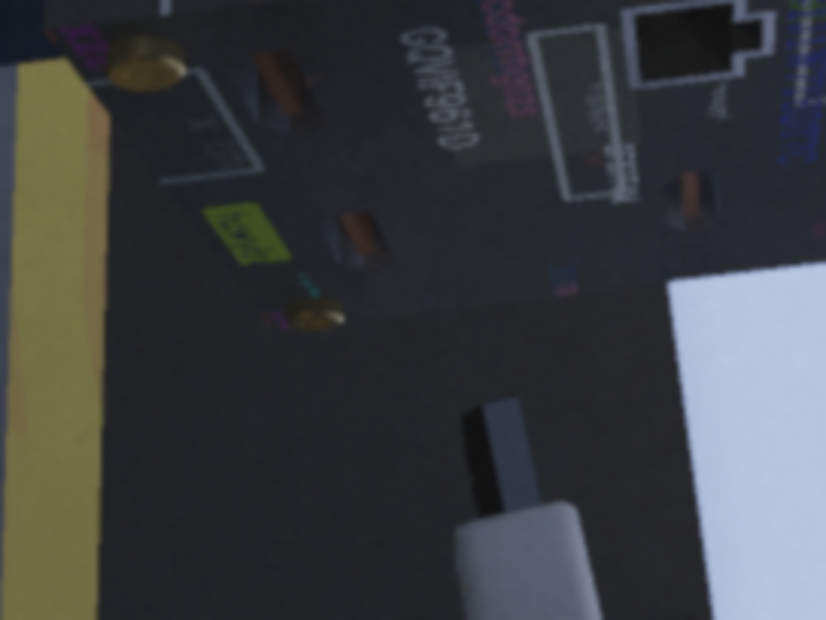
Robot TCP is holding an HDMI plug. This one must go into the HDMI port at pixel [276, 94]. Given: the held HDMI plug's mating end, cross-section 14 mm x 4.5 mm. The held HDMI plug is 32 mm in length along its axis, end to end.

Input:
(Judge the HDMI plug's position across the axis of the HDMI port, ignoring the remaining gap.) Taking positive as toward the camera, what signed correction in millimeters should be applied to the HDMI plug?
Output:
+19.6 mm
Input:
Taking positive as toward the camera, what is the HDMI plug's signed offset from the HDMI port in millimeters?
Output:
-19.6 mm
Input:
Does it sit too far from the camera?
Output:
Yes.
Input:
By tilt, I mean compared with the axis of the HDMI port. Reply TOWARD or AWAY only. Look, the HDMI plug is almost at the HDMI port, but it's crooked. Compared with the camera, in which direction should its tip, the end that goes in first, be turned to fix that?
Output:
TOWARD
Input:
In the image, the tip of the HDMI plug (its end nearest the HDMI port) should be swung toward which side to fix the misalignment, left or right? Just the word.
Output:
right
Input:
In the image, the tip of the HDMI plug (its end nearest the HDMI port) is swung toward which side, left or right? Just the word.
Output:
left
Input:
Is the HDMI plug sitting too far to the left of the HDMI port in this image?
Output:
No
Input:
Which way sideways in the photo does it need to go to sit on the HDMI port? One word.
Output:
left
